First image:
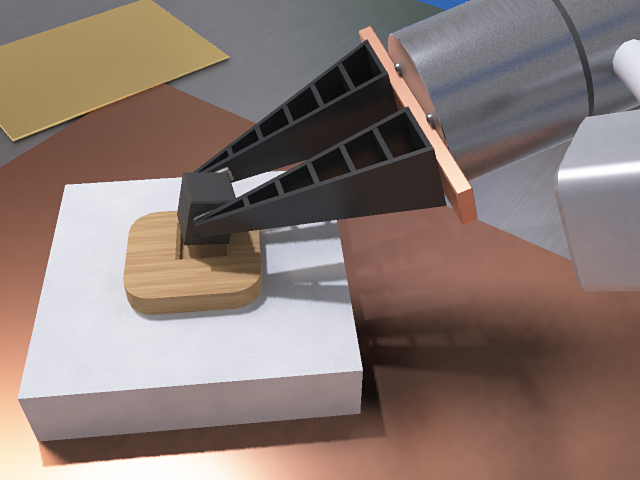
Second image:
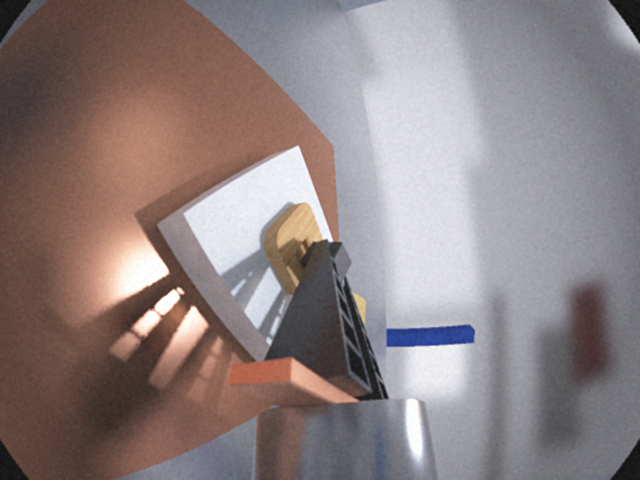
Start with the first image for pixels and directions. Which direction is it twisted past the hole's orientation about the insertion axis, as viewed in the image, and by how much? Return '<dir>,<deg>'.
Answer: counterclockwise,11
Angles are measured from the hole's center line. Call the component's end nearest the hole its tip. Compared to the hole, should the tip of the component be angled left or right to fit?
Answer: Right.
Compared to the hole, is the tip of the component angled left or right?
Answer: Left.
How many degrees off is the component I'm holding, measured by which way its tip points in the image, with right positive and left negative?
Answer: -13°
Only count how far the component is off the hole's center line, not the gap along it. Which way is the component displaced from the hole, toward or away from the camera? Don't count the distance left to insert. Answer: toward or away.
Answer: away
